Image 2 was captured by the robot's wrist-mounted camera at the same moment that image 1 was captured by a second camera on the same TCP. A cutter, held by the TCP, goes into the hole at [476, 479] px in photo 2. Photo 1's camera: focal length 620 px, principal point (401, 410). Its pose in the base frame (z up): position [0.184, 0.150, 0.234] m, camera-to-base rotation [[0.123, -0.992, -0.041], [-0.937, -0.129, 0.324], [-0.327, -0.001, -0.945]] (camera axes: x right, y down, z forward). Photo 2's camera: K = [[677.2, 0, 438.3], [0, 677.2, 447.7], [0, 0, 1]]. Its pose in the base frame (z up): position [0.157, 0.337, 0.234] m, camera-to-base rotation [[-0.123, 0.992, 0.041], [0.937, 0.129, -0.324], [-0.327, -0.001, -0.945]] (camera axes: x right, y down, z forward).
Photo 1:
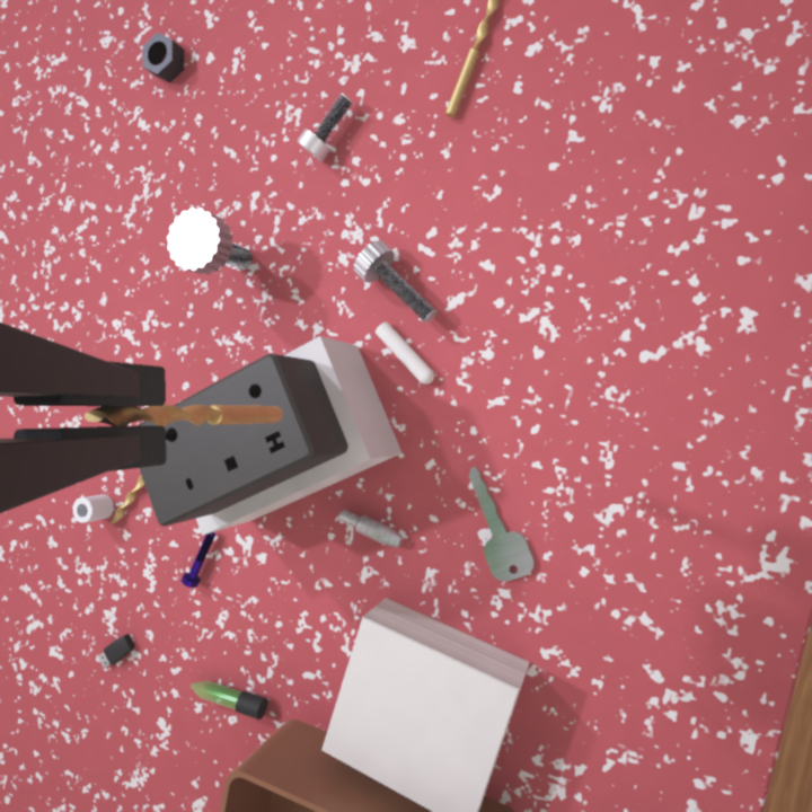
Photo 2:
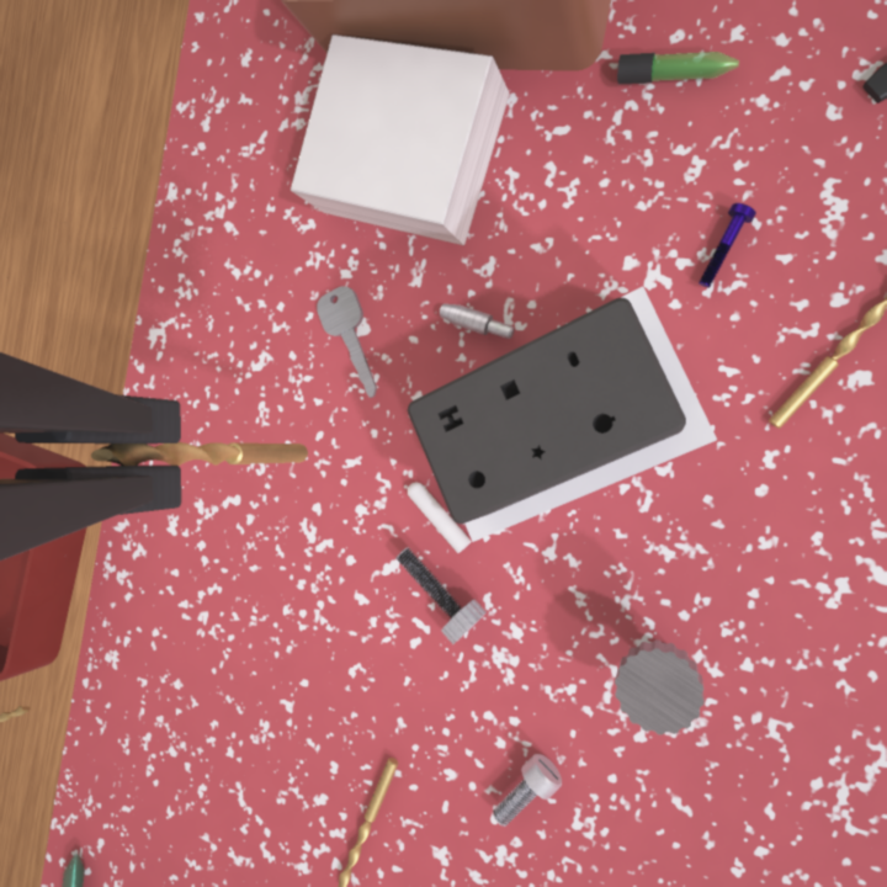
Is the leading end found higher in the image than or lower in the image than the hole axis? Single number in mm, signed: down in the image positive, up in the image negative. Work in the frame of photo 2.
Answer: -11
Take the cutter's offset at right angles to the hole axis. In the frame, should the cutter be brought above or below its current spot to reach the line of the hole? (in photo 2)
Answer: Below
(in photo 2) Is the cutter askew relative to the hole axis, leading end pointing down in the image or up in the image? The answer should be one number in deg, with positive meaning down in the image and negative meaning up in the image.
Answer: 0
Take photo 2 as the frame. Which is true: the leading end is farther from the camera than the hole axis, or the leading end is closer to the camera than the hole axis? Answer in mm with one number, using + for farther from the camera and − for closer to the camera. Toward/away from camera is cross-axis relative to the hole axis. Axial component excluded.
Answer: 35
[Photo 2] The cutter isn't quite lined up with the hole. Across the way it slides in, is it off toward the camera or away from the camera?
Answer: away
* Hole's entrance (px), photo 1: (255, 391)
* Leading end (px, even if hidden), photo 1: (275, 414)
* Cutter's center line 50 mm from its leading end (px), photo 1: (156, 415)
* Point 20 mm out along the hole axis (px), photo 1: (223, 389)
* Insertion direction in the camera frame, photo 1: [0.33, 0.00, 0.95]
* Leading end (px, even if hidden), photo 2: (300, 453)
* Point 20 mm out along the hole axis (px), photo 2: (457, 482)
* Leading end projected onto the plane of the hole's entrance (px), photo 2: (372, 452)
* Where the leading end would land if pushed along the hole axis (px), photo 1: (341, 413)
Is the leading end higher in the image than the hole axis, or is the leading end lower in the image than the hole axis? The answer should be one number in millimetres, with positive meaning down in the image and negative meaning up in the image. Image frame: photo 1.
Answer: 8
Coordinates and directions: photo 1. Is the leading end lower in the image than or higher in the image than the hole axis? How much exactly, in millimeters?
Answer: Lower, 8 mm
